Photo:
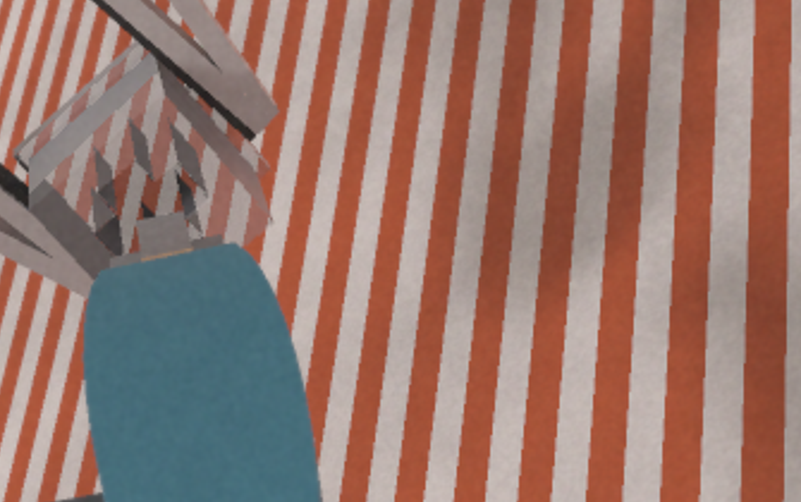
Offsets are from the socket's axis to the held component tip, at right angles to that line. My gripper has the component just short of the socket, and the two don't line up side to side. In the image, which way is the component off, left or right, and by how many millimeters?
Right, 1 mm
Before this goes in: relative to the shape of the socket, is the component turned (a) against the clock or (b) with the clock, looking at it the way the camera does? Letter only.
b
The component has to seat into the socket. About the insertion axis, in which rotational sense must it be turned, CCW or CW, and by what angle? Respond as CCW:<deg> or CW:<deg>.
CCW:29
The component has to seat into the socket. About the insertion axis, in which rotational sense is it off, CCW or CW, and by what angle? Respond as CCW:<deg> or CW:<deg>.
CW:29
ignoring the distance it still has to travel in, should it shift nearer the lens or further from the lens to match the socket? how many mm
further from the lens, 1 mm
